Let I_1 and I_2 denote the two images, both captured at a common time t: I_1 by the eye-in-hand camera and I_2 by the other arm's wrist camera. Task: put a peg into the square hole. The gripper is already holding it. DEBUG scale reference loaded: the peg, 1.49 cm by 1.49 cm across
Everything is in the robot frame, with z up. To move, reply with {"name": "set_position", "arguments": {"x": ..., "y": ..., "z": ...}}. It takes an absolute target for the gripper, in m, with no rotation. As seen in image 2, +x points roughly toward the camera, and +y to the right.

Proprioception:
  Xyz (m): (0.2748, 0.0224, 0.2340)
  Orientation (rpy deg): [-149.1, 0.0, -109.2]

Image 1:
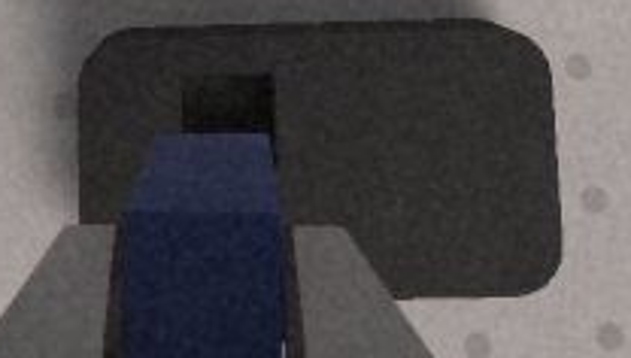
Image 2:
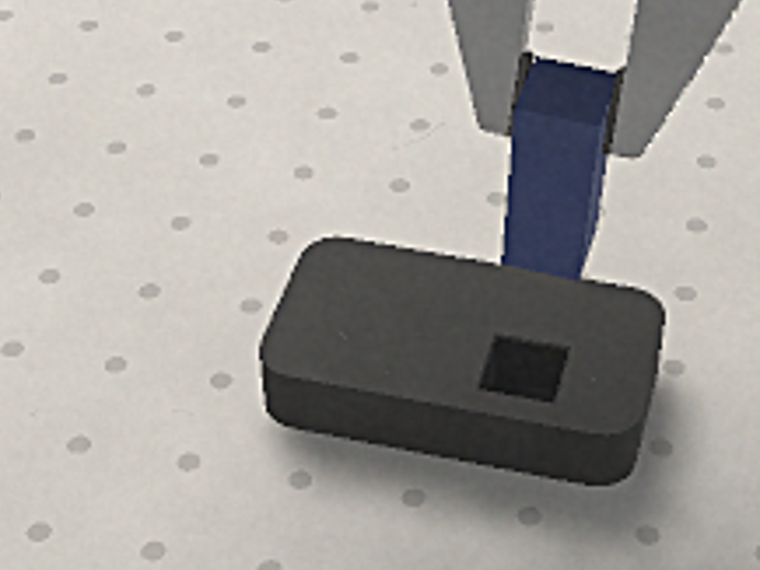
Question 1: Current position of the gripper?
(0.2748, 0.0224, 0.2340)
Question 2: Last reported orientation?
[-149.1, 0.0, -109.2]
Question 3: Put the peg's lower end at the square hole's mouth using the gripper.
{"name": "set_position", "arguments": {"x": 0.2760, "y": 0.0190, "z": 0.2028}}
